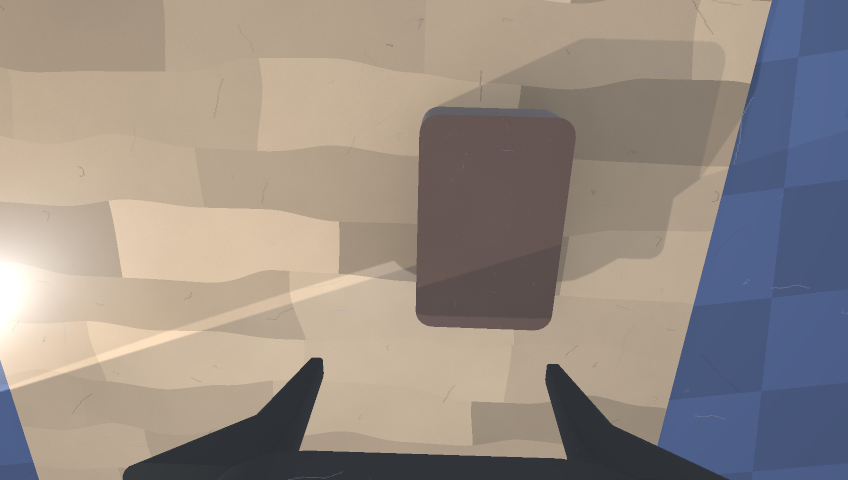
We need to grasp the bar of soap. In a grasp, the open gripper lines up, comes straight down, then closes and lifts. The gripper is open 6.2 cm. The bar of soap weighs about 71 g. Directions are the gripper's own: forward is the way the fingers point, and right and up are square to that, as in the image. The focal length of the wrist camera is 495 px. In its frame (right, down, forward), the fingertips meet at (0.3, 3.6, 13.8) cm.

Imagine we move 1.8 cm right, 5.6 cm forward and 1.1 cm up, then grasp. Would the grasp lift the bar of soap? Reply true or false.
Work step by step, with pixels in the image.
Open fingertips: (402, 254) and (568, 257)
Their height above the table: 1.3 cm
Way in: clear.
The fingers overlap it by 1.0 cm from their tips.
Width at the pads: 5.0 cm
Once gripped, the pads press on it head-on.
Weight: about 71 g
Center of mass: (487, 220), 1.3 cm horizontally from the middle of where it's gripped
The pads can hold that.
Answer: true

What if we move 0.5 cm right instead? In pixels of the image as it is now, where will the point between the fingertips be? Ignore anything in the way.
(452, 369)

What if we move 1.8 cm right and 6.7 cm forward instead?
(479, 270)
